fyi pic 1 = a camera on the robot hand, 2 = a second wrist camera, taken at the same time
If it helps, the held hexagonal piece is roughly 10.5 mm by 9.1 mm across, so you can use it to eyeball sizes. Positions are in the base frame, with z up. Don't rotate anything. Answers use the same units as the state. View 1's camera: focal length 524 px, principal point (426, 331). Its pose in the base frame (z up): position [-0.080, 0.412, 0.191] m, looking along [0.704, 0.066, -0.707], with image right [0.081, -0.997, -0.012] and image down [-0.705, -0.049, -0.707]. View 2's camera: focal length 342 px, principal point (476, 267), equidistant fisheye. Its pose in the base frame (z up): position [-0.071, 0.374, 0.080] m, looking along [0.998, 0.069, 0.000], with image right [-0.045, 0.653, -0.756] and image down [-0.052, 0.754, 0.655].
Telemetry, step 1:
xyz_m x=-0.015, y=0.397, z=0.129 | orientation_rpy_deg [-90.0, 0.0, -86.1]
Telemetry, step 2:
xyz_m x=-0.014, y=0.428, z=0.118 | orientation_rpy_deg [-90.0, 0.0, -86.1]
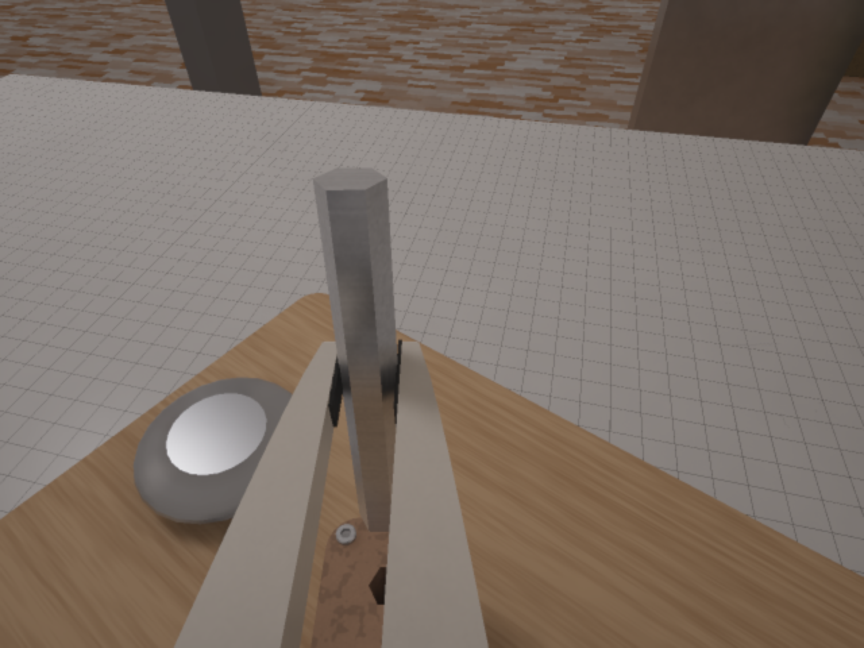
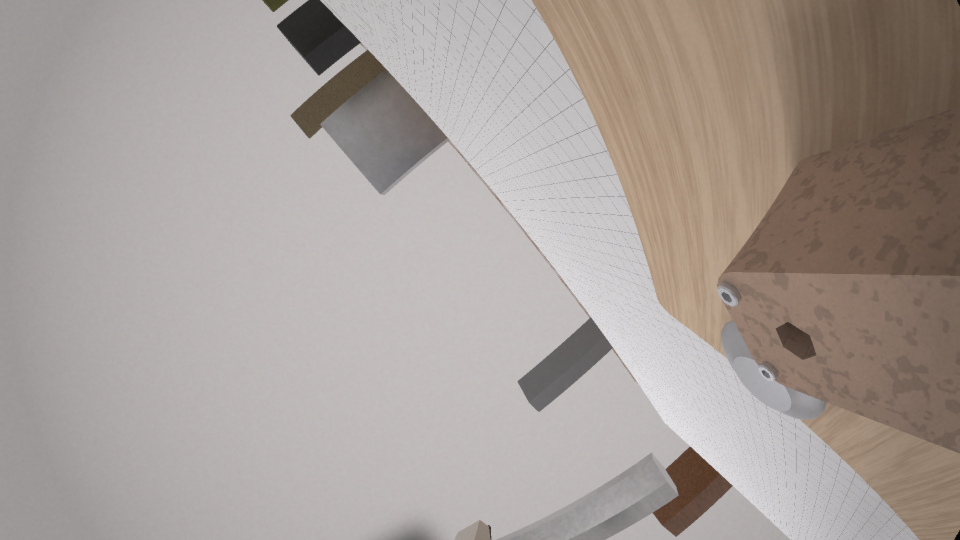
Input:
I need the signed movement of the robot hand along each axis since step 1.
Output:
x=0.001, y=0.031, z=-0.011
